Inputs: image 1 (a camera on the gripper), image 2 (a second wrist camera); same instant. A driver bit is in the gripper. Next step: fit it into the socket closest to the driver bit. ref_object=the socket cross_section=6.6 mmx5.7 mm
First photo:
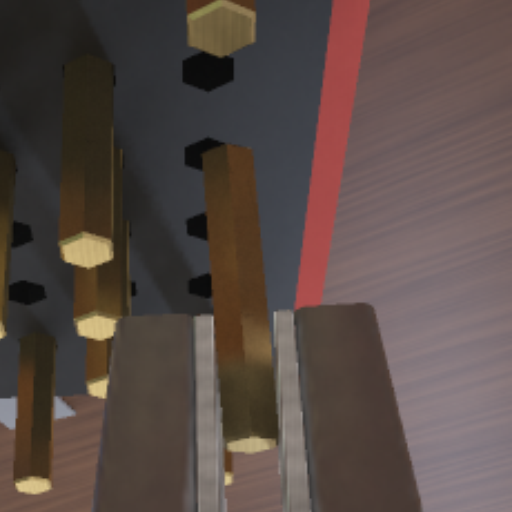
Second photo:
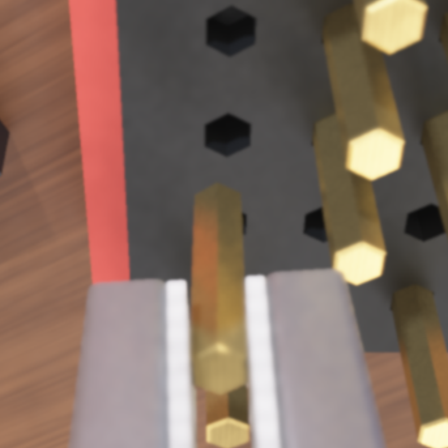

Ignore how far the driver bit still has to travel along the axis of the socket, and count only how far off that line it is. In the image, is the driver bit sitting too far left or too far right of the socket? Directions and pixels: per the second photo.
Left
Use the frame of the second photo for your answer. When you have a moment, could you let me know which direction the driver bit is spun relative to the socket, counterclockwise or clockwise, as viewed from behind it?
Counterclockwise
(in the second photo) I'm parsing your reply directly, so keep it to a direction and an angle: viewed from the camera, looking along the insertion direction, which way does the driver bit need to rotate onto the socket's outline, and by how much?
clockwise 3°
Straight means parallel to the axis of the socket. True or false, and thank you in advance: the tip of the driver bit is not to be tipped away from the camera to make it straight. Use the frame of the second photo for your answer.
True
